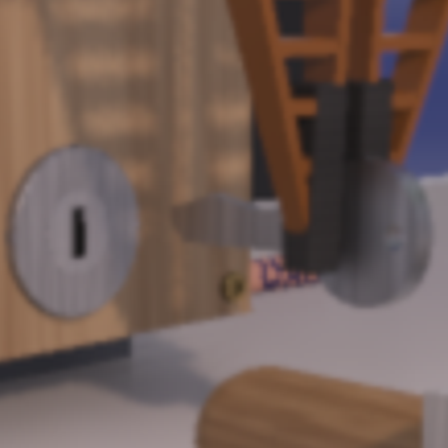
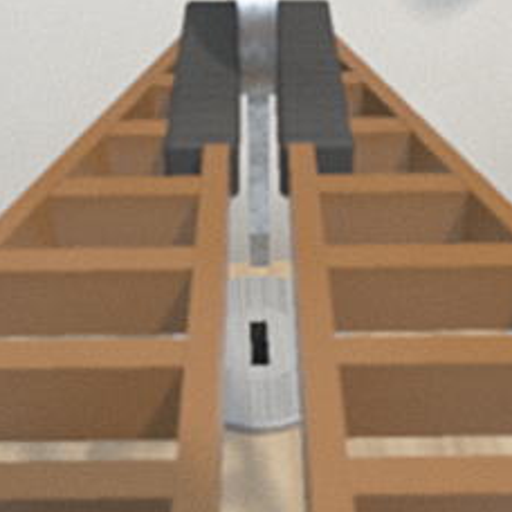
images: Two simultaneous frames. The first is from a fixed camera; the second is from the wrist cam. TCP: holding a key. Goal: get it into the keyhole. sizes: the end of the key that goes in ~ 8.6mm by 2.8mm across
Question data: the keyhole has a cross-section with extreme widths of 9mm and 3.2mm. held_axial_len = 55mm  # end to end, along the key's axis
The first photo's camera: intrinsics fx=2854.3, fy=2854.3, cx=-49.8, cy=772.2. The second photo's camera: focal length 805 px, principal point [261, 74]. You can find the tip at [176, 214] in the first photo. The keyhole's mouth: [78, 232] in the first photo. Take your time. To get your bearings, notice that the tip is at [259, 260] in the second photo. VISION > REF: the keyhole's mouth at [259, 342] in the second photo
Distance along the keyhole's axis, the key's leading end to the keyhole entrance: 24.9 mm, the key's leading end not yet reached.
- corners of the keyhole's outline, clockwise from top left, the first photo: [71, 207], [84, 205], [86, 257], [72, 259]
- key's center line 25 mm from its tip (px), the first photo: [284, 225]
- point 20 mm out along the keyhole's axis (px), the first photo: [157, 241]
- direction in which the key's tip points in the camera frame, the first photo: [-0.64, -0.21, 0.74]
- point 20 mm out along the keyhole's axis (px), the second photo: [258, 258]
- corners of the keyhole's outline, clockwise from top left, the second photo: [248, 321], [267, 320], [270, 365], [250, 366]
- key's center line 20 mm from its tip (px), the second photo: [258, 152]
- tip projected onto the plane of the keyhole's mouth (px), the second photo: [260, 368]
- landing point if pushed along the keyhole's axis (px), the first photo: [77, 204]
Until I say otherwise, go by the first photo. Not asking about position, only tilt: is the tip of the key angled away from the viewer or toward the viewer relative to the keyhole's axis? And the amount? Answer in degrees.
0°
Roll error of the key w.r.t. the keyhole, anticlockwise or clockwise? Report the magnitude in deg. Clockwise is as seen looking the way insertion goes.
2° clockwise
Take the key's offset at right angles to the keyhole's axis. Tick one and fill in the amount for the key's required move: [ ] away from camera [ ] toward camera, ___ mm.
Away from camera, 0.9 mm
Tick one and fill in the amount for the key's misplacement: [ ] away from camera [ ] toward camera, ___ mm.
Toward camera, 0.9 mm
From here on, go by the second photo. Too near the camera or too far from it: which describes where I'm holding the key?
Too near the camera.
